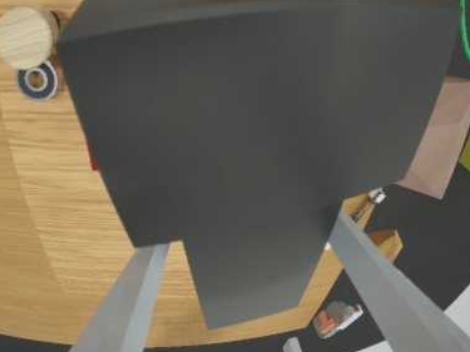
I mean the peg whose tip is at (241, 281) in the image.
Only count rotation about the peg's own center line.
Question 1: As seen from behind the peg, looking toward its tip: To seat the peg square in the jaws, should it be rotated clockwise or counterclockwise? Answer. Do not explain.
Clockwise

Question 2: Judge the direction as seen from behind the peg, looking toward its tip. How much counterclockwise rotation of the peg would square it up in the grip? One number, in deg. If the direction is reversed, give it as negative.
-13

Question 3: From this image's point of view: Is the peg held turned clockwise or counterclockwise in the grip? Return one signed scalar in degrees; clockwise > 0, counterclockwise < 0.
-13
